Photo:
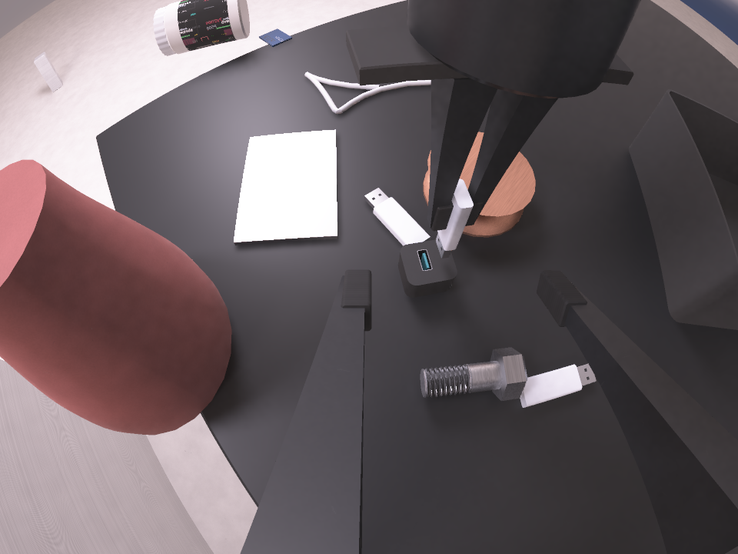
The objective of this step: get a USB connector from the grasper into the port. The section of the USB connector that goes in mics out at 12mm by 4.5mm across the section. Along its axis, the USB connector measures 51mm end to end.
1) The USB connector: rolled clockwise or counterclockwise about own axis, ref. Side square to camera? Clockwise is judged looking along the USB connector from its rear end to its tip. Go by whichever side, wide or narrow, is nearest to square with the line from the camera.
Counterclockwise
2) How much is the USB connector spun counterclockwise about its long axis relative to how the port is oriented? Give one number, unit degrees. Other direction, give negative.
0
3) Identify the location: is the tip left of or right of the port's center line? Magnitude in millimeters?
7.5 mm right
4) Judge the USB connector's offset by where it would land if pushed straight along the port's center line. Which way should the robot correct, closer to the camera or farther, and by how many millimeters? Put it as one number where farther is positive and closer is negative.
-5.1 mm
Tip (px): (442, 248)
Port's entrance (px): (424, 259)
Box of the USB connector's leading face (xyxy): [435, 239, 449, 259]
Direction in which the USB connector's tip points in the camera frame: [-0.01, 0.42, 0.91]
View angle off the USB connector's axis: 31 deg
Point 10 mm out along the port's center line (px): (427, 251)
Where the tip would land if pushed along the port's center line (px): (439, 256)
